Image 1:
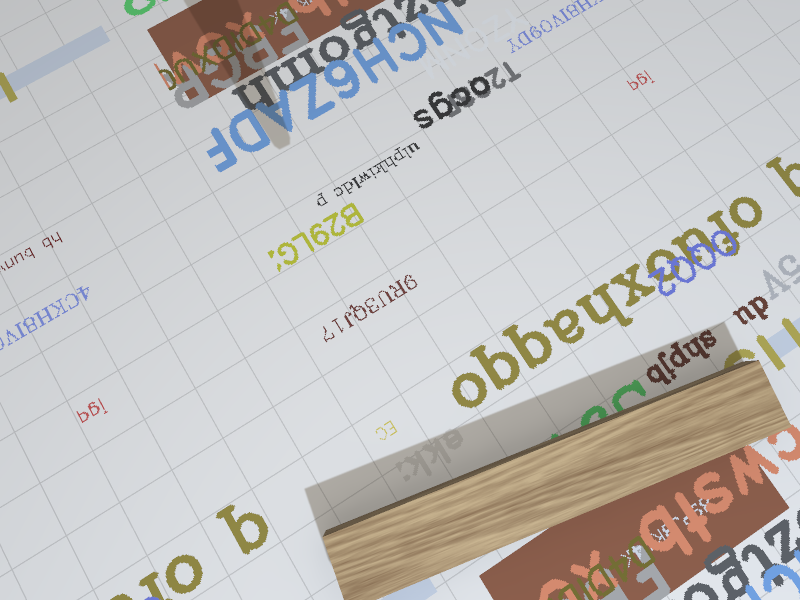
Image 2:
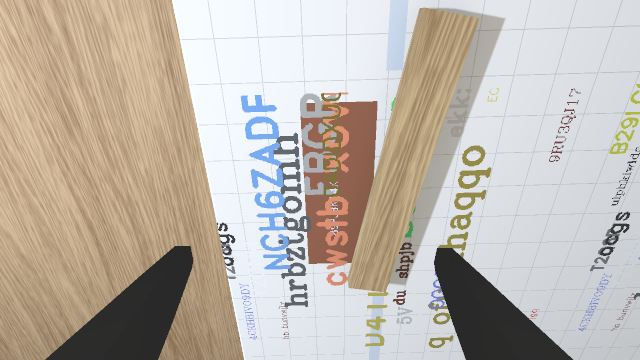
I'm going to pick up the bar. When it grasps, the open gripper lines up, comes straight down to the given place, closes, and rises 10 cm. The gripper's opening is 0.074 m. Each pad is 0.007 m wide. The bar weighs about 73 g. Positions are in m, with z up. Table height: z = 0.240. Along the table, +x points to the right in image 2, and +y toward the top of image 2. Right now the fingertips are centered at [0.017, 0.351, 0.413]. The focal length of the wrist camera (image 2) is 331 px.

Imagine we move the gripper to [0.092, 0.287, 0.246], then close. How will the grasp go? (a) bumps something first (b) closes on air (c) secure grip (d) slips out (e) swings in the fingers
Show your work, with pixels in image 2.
Open fingertips: [360, 183] and [448, 184]
Their height above the table: 0.006 m
Way in: clear.
The fingers overlap it by 0.008 m from their tips.
Width at the pads: 0.038 m
Once gripped, the pads press on it about 5° from head-on.
Weight: about 73 g
Center of mass: [399, 175], 0.008 m horizontally from the middle of where it's gripped
The pads can hold that.
Answer: c
